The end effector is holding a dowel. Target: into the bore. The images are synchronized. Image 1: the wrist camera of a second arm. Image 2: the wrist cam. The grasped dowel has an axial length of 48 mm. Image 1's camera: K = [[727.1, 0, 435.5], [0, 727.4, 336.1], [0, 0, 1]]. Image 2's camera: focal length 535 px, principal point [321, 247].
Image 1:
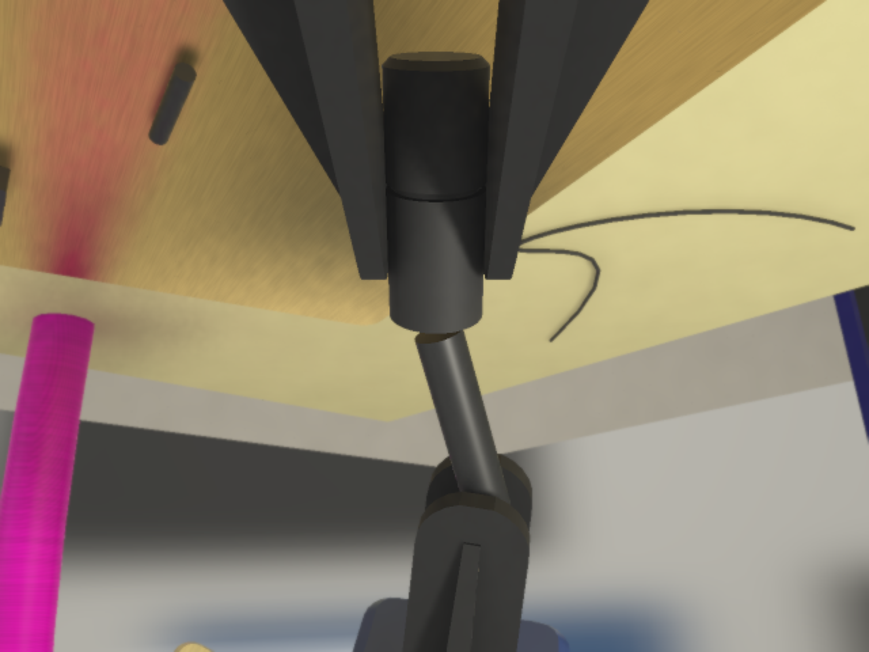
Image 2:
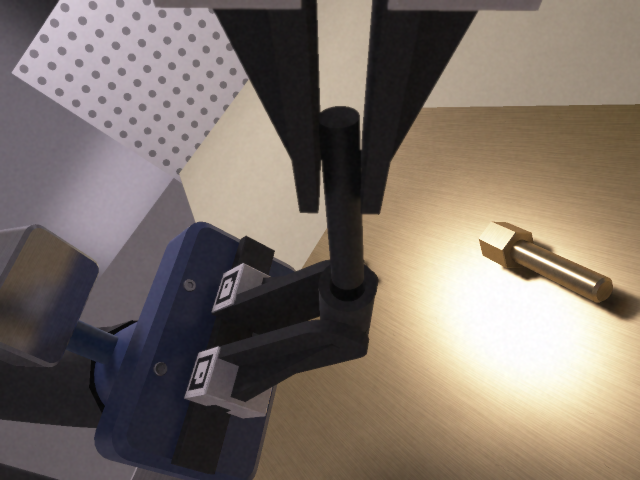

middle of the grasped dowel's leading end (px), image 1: [438, 333]
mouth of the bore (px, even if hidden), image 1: [436, 313]
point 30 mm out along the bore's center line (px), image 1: [436, 460]
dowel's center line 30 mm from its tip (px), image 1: [481, 482]
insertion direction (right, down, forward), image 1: [0.00, -0.89, -0.45]
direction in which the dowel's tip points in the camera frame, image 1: [-0.26, -0.91, -0.33]
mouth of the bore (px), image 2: [347, 284]
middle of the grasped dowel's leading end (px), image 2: [347, 277]
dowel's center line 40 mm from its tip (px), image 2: [340, 148]
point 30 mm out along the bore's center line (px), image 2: [350, 225]
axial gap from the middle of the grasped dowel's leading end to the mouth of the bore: 3.7 mm
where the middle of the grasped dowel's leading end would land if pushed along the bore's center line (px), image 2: [347, 283]
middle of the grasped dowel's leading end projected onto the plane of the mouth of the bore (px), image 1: [438, 313]
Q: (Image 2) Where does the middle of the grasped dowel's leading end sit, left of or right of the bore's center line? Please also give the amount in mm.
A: 0.0 mm
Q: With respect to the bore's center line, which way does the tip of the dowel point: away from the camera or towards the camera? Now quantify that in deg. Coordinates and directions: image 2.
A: towards, 16°
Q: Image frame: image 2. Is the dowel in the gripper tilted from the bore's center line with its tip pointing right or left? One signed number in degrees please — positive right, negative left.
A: +4
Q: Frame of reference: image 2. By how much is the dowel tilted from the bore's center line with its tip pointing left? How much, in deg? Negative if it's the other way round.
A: -4
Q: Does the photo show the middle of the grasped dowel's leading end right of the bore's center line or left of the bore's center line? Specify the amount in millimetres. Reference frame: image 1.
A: right, 0.4 mm
